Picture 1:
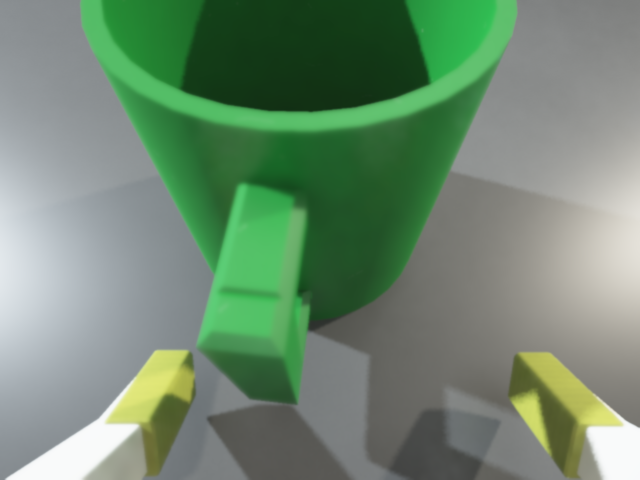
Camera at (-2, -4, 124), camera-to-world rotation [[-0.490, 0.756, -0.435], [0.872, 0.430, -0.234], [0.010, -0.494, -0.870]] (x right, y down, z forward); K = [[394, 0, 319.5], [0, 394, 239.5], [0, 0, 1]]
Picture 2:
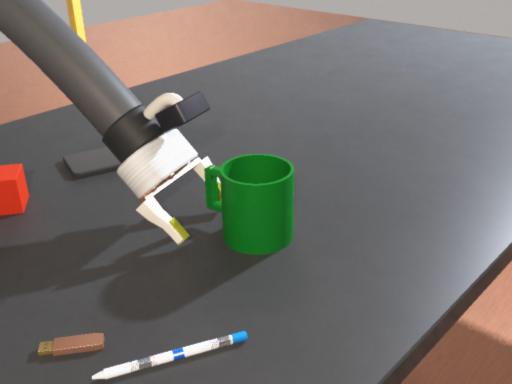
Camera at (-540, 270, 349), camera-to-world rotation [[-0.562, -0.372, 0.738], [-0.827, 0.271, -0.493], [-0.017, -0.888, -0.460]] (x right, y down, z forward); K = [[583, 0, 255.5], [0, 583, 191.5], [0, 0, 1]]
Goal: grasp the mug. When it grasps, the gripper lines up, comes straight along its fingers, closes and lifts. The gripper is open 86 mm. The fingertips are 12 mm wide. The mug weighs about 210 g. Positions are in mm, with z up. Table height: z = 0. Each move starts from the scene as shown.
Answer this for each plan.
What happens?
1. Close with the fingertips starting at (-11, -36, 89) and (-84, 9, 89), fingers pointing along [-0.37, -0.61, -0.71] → The fingers miss it, and close on air.
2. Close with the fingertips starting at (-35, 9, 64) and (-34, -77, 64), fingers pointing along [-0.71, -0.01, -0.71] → It's held firmly, and lifts cleanly.
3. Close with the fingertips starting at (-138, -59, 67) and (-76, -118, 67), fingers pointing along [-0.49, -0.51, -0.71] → It slips out as the fingers close.
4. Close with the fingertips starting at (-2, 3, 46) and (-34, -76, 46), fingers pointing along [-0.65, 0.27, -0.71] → It's held firmly, and lifts cleanly.
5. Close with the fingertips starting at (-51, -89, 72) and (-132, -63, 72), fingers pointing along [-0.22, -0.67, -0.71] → A finger hits the mug on the way in.
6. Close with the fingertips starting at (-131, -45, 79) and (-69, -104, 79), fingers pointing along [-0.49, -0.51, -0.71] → It slips out of the fingers as they lift.
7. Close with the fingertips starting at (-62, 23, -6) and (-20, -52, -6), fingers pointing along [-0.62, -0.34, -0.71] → A finger hits the table on the way in.
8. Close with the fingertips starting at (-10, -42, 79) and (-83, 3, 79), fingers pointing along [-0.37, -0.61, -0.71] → It slips out as the fingers close.
